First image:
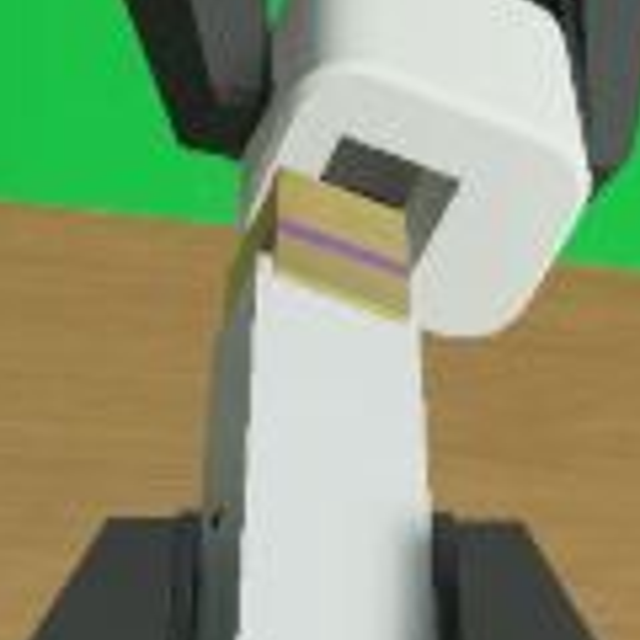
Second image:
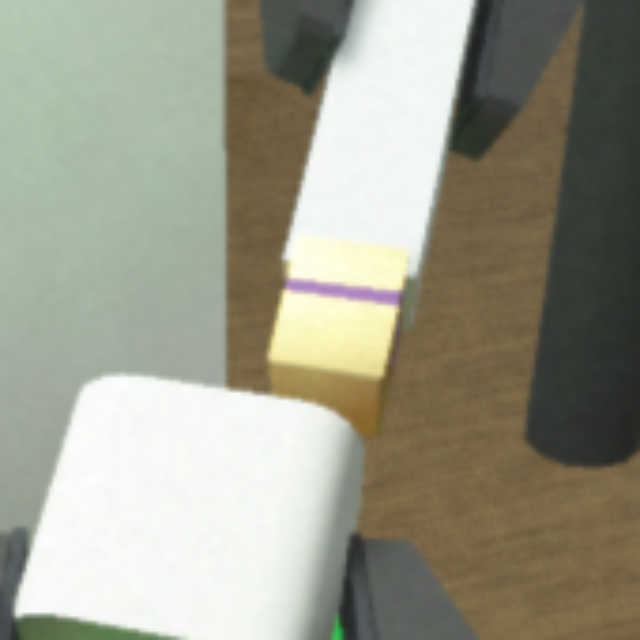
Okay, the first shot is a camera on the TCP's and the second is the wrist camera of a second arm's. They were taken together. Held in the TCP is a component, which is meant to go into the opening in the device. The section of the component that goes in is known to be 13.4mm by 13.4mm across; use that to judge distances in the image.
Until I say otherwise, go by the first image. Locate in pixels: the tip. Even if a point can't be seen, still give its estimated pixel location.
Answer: [315, 240]

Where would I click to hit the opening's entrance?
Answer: [375, 210]

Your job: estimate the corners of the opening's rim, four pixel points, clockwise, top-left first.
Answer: [341, 133], [463, 180], [407, 283], [289, 240]

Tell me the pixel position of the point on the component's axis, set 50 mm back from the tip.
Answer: [311, 574]

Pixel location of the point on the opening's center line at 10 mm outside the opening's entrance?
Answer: [376, 263]

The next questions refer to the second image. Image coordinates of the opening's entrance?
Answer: [255, 457]

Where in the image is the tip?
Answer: [324, 401]

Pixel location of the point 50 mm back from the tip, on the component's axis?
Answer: [397, 83]

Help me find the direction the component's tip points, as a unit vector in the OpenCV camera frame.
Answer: [-0.23, 0.90, -0.36]

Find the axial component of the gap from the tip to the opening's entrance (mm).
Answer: 9.1 mm

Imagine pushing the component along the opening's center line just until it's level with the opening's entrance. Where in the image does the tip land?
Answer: [309, 467]

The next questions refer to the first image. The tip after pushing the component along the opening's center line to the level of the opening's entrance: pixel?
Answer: [316, 192]

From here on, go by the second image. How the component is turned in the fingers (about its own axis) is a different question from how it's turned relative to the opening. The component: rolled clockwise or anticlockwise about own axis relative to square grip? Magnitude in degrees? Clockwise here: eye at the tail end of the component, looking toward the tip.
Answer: Clockwise, 23°

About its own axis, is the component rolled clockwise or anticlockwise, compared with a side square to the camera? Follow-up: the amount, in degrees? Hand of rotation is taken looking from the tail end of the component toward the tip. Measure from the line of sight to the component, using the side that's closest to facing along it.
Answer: Clockwise, 7°

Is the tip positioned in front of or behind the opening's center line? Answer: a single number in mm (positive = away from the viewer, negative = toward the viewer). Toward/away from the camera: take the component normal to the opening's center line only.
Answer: -0.5

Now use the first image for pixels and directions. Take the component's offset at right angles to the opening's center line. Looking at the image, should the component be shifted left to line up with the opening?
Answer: No
